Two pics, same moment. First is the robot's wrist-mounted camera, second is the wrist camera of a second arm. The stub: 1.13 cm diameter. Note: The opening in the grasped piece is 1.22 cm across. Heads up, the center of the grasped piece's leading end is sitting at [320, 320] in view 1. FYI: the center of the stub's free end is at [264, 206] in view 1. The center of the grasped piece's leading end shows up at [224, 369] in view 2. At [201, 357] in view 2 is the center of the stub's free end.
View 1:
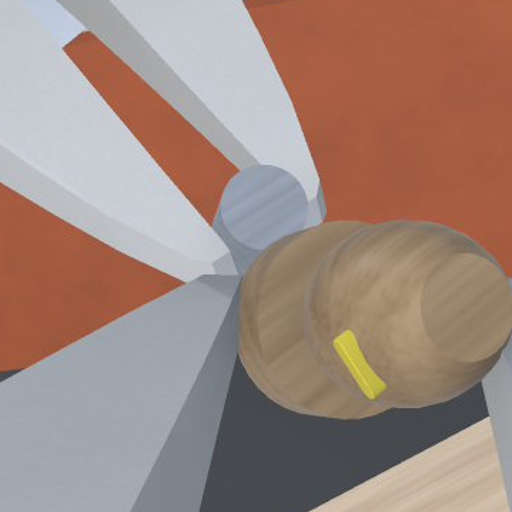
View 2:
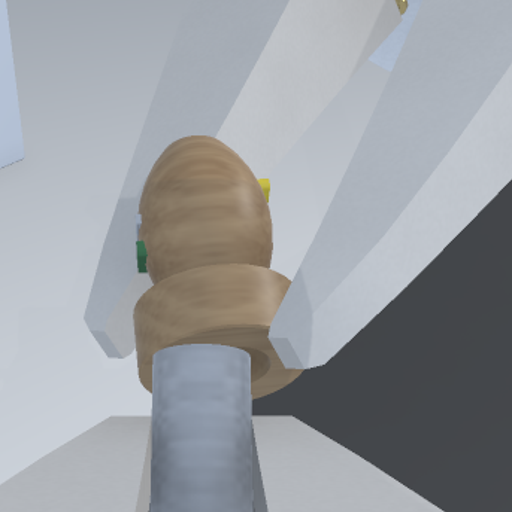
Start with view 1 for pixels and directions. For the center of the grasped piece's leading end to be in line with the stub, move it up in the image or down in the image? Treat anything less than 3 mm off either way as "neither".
Up
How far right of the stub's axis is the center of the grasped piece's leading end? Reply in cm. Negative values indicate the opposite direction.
0.68
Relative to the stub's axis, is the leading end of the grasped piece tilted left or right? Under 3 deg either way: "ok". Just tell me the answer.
Left
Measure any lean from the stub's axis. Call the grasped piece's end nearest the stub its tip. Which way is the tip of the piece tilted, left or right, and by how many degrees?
Left, 12 degrees
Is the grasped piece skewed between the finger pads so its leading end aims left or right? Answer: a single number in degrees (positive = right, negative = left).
-24
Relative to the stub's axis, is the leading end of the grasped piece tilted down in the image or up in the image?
Up
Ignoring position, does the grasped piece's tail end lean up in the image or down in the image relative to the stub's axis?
Down
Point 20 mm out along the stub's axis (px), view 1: [287, 161]
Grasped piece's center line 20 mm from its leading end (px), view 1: [392, 313]
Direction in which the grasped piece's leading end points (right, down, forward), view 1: [-0.40, 0.19, 0.89]
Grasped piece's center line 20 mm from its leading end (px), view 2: [206, 243]
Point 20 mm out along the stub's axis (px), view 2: [201, 200]
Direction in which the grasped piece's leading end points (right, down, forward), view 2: [0.11, 0.83, -0.54]
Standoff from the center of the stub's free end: 0.30 cm
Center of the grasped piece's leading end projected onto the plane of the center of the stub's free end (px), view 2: [224, 391]
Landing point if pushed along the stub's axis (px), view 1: [316, 324]
